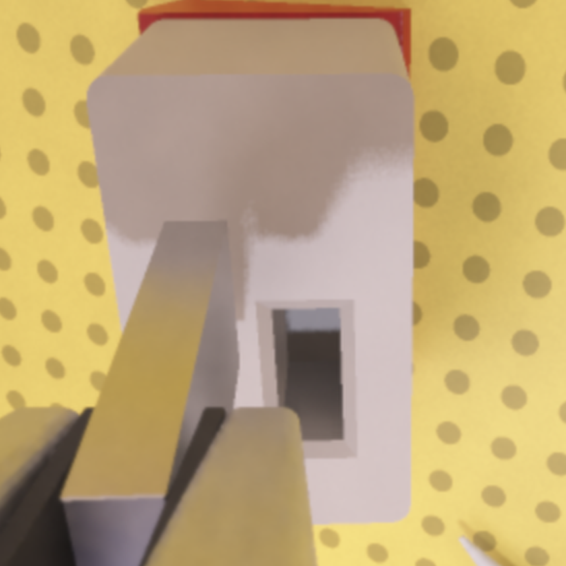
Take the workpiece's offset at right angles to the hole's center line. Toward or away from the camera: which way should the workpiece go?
Away from the camera

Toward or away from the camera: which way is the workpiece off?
Toward the camera

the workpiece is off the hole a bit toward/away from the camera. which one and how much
toward, 13.1 mm

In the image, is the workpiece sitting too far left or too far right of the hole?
Left

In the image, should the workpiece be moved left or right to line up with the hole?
Right

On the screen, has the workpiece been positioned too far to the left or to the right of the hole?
It has been positioned too far to the left.
